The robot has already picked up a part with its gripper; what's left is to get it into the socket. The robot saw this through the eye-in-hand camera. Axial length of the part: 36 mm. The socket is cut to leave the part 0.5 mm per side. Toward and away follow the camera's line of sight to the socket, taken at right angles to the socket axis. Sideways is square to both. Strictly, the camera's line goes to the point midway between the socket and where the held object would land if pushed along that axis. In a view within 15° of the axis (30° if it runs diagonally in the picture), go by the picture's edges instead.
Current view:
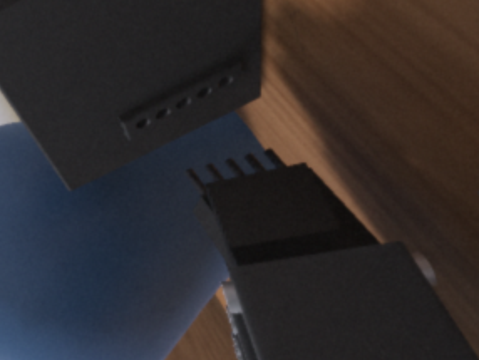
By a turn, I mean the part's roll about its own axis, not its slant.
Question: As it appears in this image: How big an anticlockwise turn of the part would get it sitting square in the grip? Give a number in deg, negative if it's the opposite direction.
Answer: 24.6

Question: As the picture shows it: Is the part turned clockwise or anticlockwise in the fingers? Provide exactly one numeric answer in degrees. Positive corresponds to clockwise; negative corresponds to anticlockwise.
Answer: 24.6

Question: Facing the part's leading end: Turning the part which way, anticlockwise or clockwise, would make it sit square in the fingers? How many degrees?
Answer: clockwise, 24.6°
